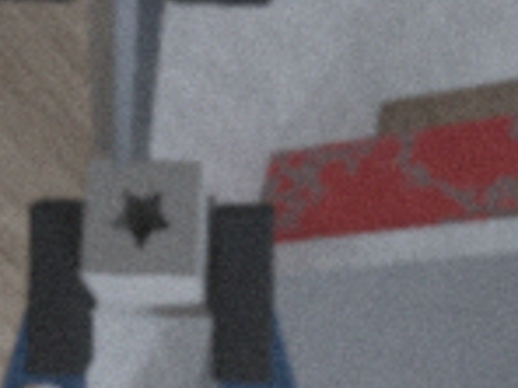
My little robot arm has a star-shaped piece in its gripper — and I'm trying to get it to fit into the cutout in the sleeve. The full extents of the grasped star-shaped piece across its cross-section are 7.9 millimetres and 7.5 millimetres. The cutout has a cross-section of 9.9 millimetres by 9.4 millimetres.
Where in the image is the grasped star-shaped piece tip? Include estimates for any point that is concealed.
[123, 148]
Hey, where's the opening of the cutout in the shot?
[141, 216]
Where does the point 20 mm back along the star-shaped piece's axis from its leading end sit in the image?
[124, 102]
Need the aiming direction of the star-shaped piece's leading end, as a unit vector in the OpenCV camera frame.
[-0.03, 0.38, 0.92]
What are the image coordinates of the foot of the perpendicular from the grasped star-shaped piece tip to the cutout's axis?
[130, 184]
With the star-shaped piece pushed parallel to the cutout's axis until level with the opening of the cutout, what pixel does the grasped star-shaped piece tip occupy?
[135, 183]
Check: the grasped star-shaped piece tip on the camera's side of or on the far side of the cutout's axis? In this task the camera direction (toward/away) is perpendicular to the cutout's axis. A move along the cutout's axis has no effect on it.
Far side
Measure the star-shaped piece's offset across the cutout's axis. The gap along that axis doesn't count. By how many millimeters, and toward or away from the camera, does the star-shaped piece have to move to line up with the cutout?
5.1 mm toward the camera.
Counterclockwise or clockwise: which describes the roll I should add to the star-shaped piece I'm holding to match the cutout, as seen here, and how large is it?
Counterclockwise, 10°.
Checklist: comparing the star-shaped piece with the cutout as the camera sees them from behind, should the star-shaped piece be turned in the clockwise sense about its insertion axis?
No
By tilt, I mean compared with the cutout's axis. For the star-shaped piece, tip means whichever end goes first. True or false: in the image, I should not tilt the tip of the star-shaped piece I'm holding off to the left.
True
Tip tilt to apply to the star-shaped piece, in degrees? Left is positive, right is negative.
-6°
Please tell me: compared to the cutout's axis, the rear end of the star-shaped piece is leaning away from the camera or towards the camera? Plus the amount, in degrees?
2° towards
